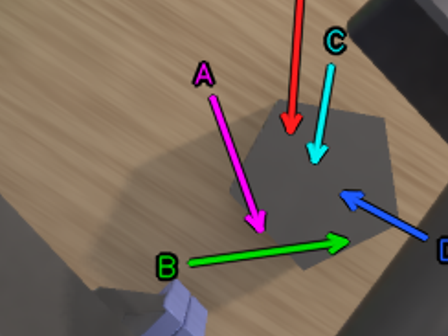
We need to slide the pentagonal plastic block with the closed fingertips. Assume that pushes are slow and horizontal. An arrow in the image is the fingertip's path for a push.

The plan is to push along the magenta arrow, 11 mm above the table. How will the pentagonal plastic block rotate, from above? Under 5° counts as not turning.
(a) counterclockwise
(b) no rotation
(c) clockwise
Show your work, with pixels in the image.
The push goes from (212, 97) to (260, 229).
In the image, it goes mostly down.
The center of mass is at (314, 178).
The push's line passes left of the center of mass.
Pushing down, left of the center of mass, turns it counterclockwise.
Answer: a
